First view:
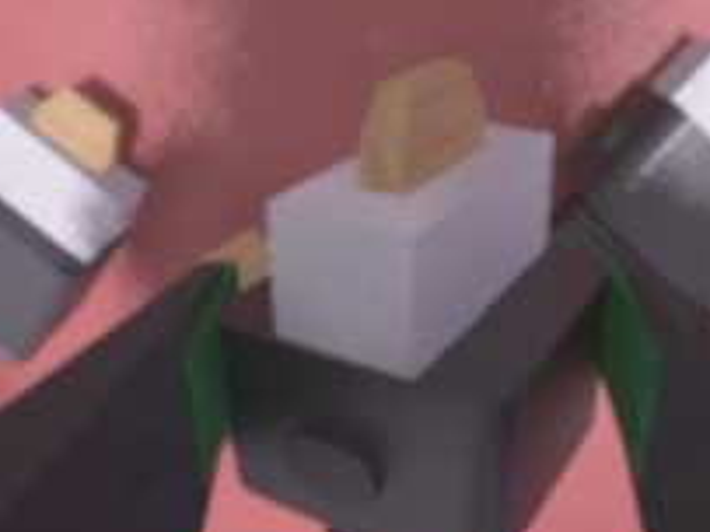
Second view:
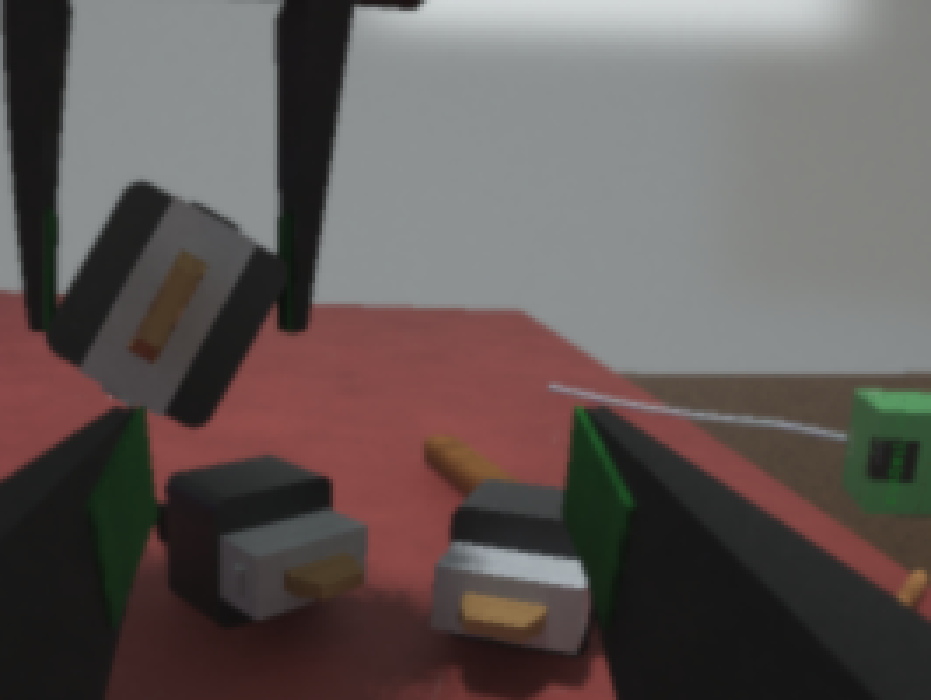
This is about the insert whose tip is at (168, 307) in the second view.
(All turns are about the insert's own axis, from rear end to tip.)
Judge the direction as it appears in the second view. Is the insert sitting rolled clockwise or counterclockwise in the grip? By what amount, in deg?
29° clockwise
